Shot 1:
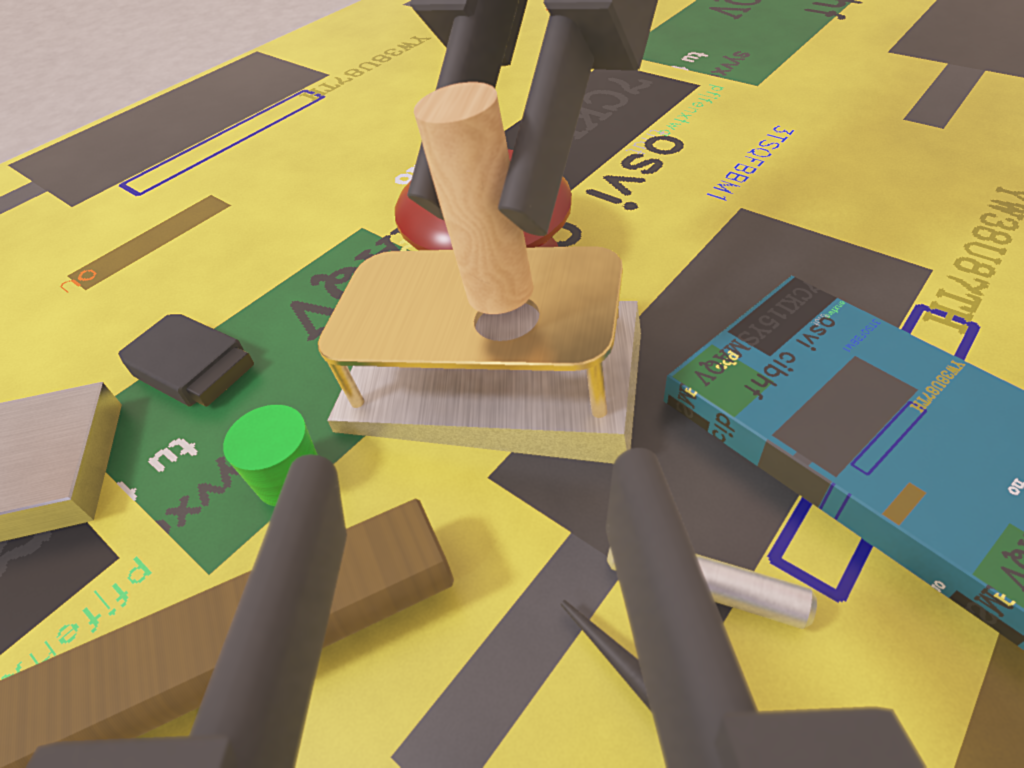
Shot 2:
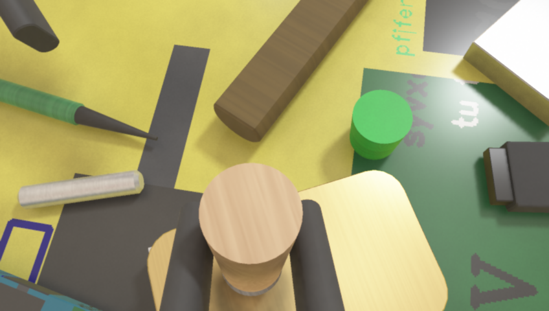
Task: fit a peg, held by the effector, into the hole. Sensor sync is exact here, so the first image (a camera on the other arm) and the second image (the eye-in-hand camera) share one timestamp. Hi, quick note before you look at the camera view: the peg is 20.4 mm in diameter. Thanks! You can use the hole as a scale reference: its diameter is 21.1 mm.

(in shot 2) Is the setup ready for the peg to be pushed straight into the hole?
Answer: Yes. It's lined up and straight, so guide it straight in.
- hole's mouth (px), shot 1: (506, 317)
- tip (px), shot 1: (500, 291)
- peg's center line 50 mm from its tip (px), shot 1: (463, 136)
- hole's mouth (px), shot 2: (252, 263)
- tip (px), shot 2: (251, 258)
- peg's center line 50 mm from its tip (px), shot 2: (251, 221)
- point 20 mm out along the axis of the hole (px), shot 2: (251, 253)
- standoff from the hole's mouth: 1.07 cm
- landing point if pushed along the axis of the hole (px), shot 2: (251, 263)
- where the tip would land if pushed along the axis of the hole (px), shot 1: (506, 317)
